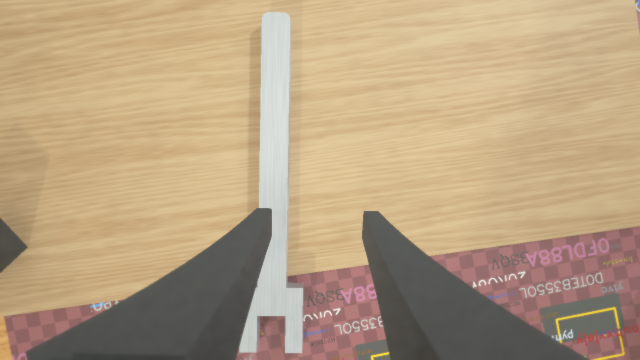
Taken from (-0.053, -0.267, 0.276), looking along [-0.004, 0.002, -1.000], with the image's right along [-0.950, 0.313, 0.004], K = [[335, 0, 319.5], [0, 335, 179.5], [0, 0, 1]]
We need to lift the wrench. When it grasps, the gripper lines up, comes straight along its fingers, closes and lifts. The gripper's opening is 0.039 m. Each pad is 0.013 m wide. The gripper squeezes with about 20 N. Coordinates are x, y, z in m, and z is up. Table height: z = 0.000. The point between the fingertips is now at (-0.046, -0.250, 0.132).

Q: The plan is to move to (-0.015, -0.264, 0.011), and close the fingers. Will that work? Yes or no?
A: Yes
